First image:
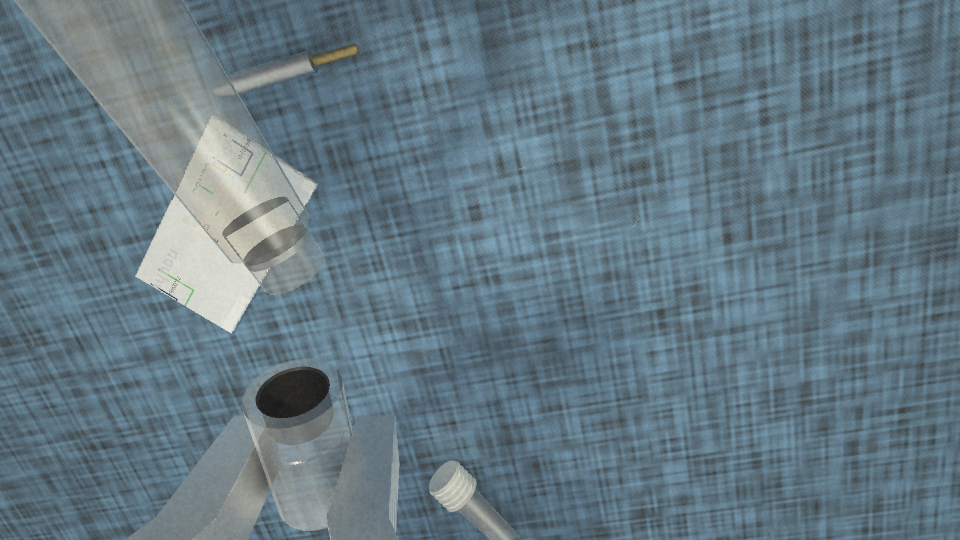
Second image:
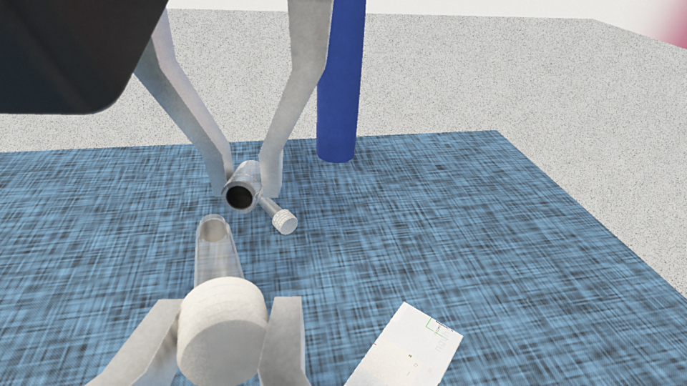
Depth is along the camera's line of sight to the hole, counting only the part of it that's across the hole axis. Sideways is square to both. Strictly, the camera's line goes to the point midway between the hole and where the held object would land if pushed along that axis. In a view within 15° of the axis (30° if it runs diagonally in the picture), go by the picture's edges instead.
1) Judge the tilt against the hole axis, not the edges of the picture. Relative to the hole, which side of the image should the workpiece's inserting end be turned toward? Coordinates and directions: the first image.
Left
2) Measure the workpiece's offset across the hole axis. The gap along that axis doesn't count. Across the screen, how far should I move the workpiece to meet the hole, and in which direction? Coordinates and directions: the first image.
4.0 mm to the left
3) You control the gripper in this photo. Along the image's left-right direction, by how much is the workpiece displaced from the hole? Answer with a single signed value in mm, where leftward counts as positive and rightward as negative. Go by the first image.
-4.0 mm
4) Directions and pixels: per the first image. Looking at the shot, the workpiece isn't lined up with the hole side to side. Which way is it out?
Right
